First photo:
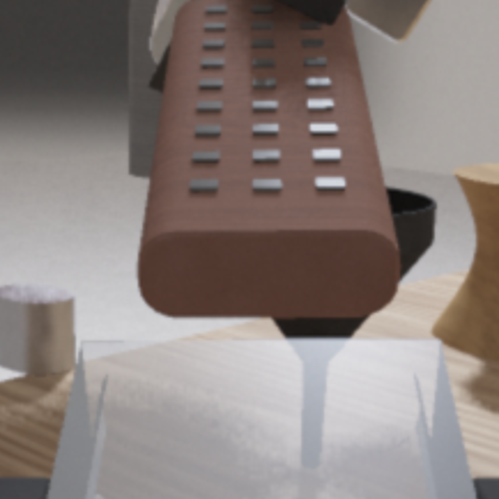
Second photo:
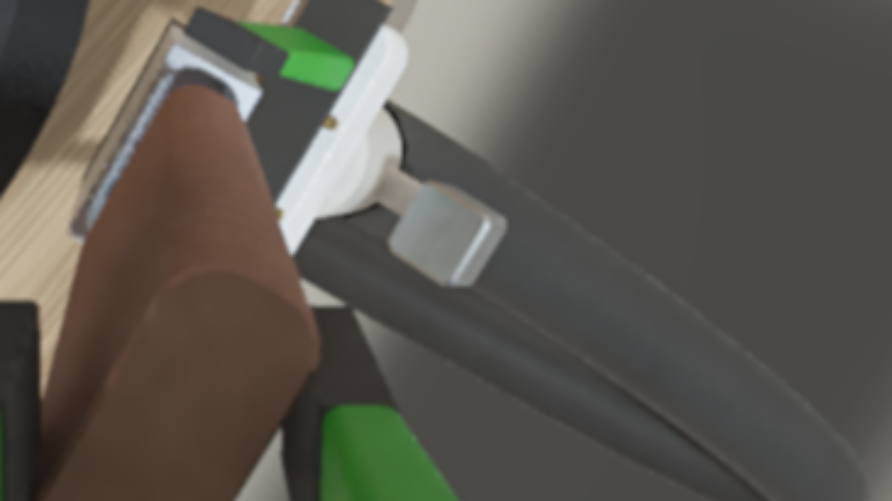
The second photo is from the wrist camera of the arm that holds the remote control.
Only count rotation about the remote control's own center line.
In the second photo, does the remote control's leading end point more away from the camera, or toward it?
away

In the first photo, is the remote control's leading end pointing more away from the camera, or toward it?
toward

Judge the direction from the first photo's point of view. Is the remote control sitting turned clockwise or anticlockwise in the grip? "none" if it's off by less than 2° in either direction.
anticlockwise

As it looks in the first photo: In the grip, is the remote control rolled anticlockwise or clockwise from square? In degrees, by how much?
29° anticlockwise

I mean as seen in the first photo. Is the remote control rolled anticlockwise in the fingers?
yes
